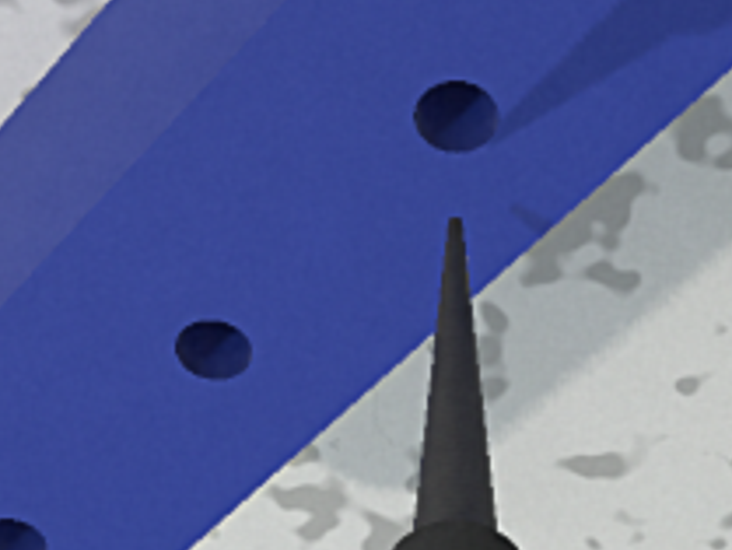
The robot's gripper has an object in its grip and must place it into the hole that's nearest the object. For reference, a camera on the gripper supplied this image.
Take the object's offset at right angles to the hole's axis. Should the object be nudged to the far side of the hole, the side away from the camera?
No
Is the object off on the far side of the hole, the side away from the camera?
Yes
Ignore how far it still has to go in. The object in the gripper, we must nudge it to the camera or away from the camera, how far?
To the camera, 5 mm.
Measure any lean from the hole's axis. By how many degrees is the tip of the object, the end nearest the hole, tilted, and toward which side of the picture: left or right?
1.7° to the left
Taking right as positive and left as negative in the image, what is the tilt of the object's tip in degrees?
-1.7°
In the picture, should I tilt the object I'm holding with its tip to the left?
No
